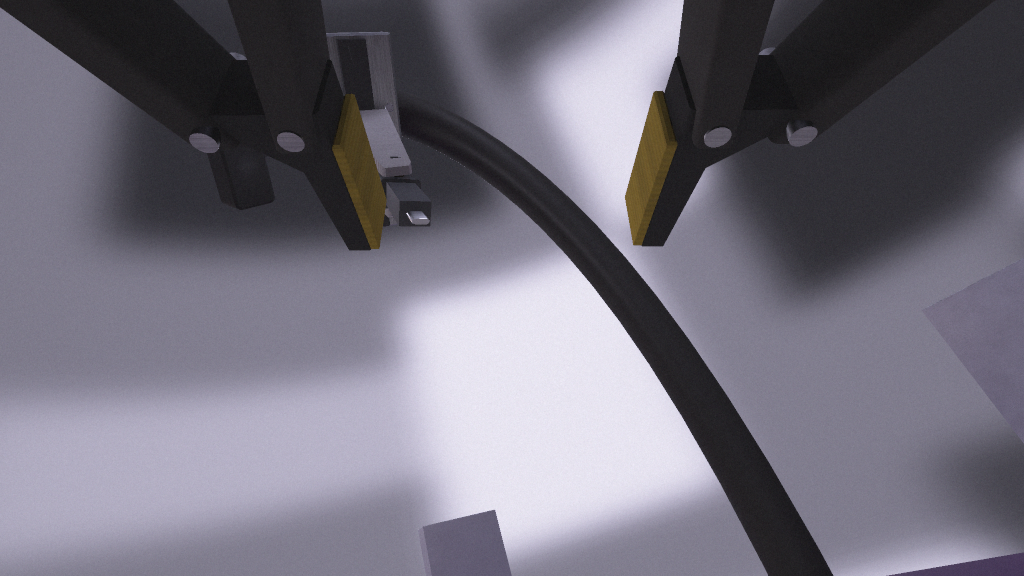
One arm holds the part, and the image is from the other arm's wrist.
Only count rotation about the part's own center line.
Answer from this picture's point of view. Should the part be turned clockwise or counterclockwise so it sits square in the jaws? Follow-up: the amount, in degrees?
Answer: Counterclockwise, 9°
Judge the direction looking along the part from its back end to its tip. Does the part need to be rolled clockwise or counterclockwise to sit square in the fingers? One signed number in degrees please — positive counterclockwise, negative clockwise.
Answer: -9
